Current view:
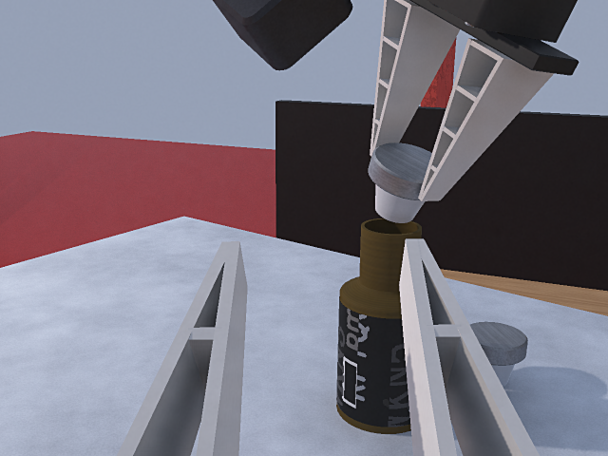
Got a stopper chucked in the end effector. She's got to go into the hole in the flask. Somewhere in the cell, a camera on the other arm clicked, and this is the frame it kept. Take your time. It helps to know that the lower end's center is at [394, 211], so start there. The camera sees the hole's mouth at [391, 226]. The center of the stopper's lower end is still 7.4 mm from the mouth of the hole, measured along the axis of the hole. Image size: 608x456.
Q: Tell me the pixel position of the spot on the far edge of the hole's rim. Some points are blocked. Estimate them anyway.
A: [391, 219]
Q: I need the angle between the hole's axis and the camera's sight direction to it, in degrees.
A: 74
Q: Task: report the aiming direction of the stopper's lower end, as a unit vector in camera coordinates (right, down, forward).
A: [-0.19, 0.81, 0.56]
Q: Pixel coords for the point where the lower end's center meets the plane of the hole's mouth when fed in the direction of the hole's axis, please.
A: [393, 226]
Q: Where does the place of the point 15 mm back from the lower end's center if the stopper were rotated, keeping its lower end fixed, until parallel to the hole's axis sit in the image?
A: [396, 180]
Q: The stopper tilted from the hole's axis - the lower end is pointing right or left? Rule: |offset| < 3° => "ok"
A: left
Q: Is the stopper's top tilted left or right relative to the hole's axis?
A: right
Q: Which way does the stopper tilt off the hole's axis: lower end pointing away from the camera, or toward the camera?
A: away
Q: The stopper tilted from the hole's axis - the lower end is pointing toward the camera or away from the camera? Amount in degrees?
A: 17° away
